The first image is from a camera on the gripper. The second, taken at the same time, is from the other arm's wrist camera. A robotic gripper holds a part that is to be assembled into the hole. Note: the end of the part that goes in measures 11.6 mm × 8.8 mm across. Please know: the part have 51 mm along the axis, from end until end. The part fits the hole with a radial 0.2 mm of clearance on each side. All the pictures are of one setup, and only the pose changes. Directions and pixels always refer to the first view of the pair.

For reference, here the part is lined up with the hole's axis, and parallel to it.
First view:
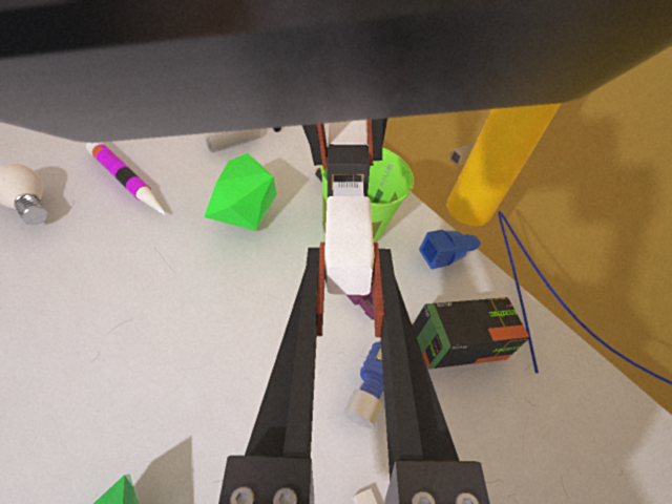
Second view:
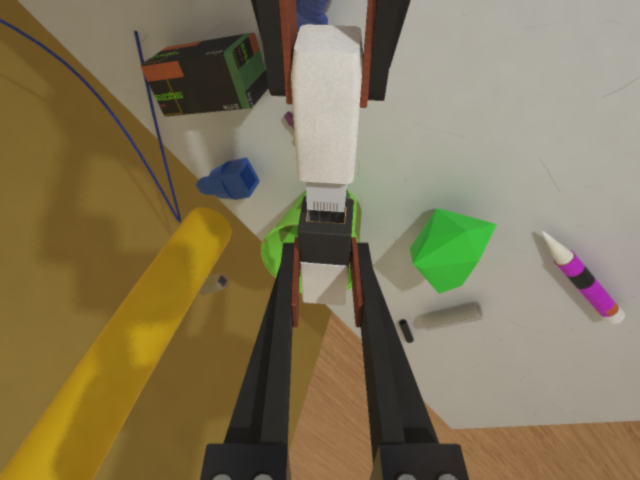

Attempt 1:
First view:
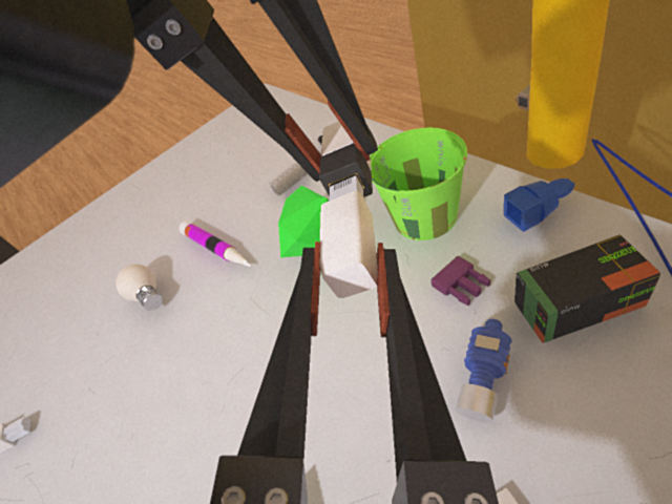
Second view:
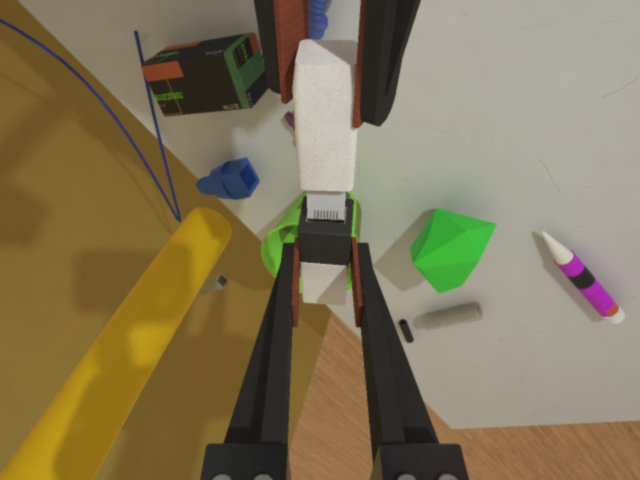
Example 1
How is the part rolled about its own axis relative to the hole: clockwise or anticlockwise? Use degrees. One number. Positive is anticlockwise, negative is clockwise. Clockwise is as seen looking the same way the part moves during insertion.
+2
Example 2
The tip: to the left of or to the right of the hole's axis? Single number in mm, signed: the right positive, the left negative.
0.0
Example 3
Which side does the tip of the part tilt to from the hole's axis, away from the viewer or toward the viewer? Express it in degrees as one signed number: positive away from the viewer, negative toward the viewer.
-2
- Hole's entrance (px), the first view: [346, 186]
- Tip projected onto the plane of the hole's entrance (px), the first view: [346, 186]
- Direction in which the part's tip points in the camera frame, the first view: [0.01, -0.71, 0.70]

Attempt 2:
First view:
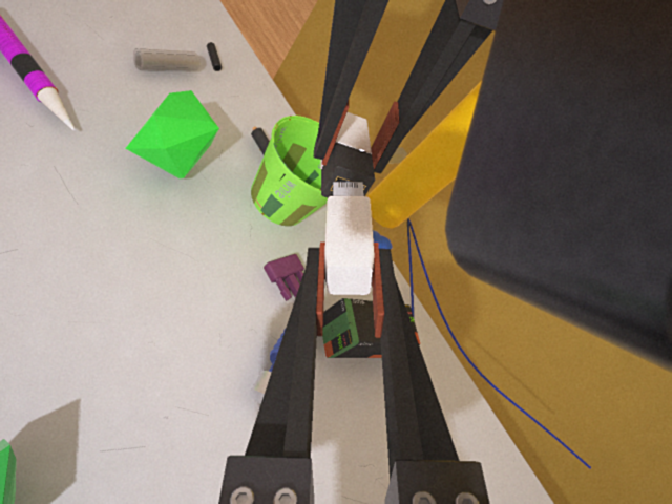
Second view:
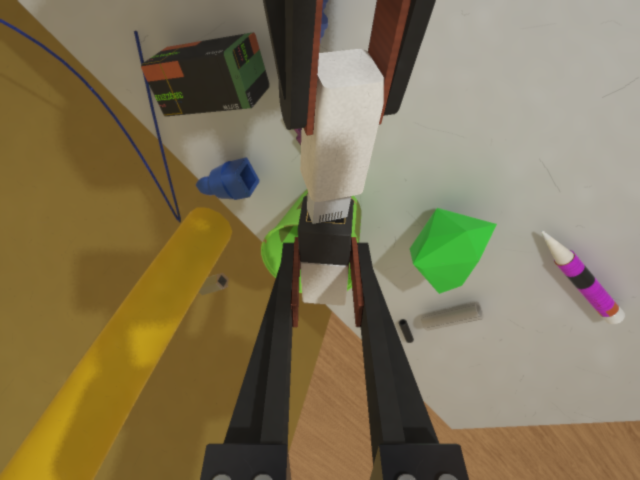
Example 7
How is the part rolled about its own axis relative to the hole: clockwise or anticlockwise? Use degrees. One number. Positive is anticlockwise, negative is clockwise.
+23
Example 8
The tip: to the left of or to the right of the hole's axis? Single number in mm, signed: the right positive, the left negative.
0.0
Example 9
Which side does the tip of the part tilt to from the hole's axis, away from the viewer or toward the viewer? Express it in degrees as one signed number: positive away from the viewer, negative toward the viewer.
+6
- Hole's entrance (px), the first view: [348, 188]
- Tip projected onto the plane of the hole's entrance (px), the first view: [347, 187]
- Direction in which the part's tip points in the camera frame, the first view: [0.02, -0.70, 0.72]

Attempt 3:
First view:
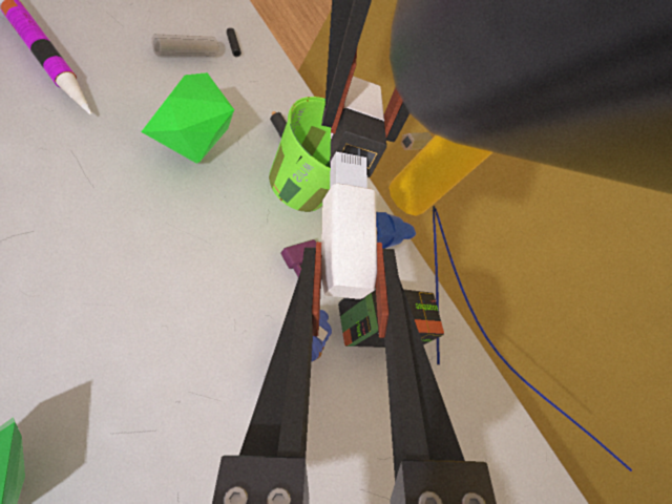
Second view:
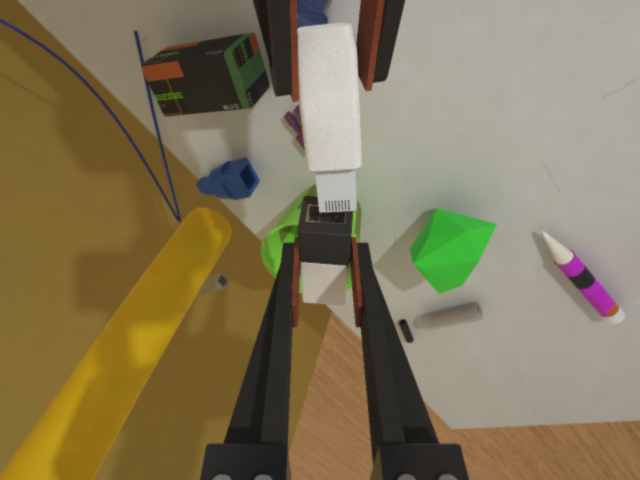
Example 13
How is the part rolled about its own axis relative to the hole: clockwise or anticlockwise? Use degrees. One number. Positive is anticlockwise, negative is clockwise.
+2
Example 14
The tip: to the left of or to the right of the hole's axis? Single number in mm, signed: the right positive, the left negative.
-3.5
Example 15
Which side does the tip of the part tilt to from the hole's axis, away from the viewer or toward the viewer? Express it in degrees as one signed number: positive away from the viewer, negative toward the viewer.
-20
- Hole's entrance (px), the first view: [357, 156]
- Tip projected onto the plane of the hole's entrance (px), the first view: [348, 153]
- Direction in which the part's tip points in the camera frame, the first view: [0.01, -0.94, 0.34]

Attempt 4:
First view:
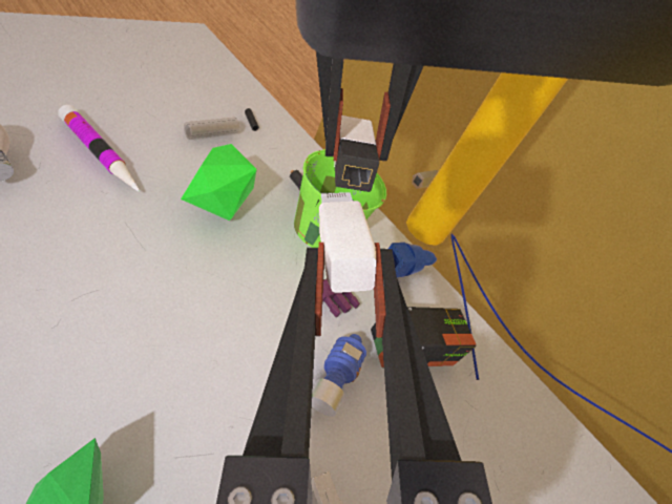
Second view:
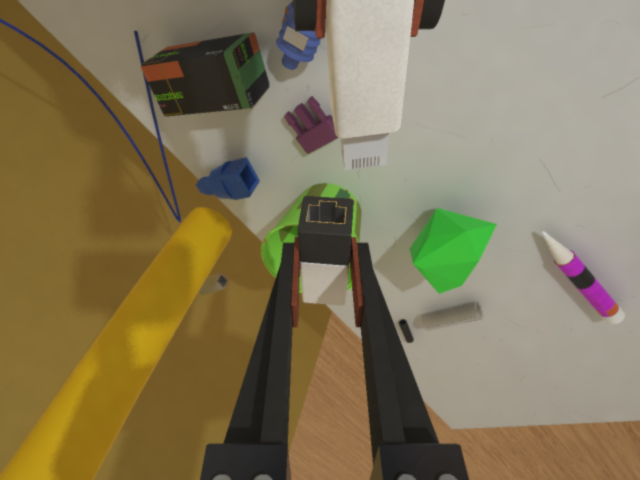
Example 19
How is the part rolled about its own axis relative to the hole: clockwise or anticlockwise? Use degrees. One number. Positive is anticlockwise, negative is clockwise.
+11
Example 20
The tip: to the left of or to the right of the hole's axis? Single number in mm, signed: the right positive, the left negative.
-10.0
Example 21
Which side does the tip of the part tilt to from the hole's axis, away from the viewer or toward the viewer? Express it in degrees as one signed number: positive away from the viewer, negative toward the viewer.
+5
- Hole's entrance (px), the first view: [357, 174]
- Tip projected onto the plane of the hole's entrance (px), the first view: [334, 172]
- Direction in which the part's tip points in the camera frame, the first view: [-0.10, -0.58, 0.81]
